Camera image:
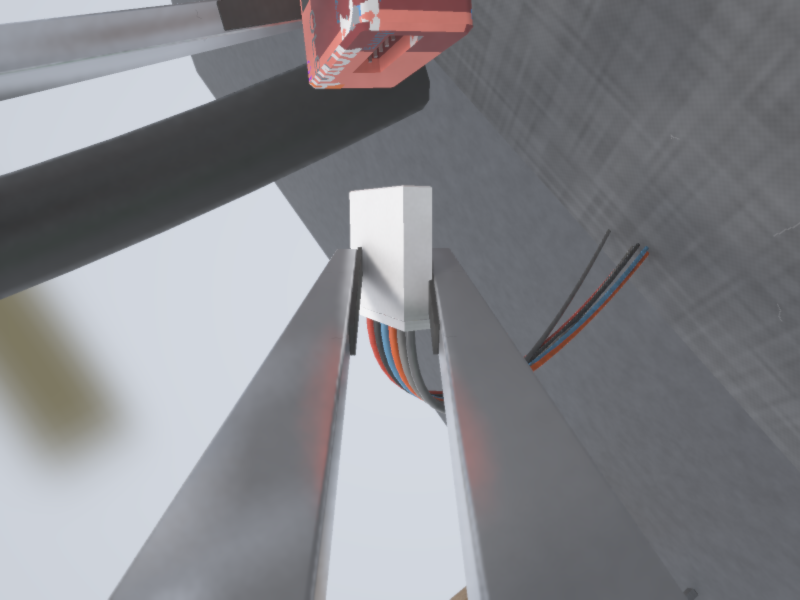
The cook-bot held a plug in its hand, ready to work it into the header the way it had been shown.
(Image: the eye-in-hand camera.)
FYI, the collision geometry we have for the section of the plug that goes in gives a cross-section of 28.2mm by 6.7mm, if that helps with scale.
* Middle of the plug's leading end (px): [387, 188]
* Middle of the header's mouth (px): [384, 56]
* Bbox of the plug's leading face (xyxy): [349, 185, 431, 191]
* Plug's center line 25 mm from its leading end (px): [388, 298]
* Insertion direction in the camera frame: [-0.09, -0.98, -0.15]
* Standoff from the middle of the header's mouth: 28.2 mm
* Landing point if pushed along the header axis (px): [374, 57]
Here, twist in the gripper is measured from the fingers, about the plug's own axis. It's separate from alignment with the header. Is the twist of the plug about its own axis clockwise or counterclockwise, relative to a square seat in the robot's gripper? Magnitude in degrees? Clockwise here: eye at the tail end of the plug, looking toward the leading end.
Clockwise, 26°
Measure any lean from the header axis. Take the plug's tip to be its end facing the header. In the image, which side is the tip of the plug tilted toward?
Right
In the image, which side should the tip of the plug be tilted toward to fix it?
Left
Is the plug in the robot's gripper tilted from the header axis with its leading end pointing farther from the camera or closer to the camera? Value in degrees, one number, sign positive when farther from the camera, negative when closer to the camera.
1
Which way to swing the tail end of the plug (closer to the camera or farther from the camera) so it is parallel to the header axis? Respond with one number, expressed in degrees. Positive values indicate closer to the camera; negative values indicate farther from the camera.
-1
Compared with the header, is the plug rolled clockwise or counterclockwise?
Clockwise
